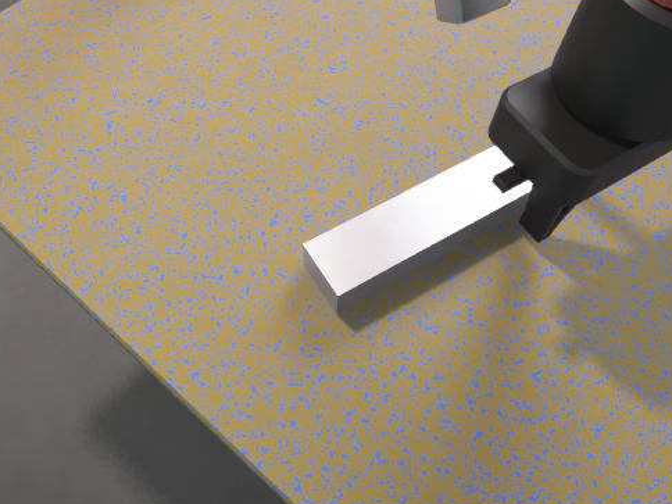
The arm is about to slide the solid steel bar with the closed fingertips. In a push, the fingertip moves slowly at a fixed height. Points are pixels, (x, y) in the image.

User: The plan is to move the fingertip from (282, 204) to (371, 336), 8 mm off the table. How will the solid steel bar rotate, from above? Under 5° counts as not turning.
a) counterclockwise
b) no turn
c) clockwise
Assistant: a
